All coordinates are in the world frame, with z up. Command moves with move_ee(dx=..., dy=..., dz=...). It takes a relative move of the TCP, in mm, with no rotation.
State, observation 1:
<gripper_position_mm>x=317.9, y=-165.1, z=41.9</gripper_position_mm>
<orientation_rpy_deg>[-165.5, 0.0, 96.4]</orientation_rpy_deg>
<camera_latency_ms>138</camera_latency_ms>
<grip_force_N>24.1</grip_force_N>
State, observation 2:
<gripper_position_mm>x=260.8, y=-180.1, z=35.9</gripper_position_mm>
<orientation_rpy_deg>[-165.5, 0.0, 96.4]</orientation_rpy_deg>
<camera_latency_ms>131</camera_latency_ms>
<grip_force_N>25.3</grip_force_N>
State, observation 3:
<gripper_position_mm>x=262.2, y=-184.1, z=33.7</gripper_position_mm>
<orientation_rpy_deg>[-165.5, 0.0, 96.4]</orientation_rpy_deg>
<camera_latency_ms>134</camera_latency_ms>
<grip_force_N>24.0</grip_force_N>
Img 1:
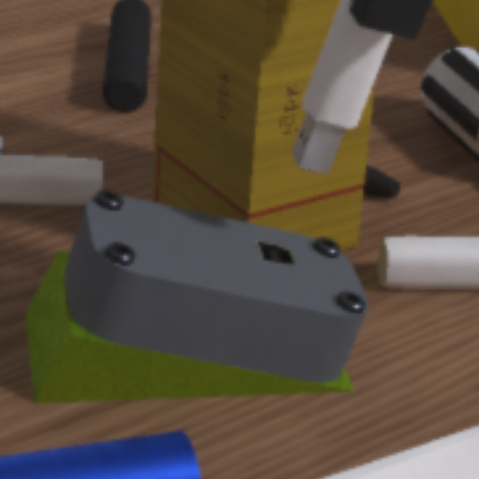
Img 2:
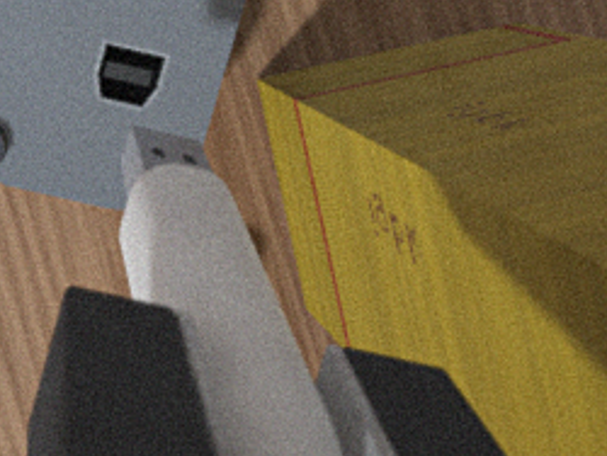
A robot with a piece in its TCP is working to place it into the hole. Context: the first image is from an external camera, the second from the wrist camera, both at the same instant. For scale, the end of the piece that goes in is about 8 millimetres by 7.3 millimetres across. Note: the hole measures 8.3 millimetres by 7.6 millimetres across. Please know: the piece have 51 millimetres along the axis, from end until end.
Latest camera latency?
134 ms

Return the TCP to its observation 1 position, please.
move_ee(dx=55.7, dy=19.0, dz=8.2)

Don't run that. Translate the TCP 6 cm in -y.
move_ee(dx=0.0, dy=-60.0, dz=0.0)
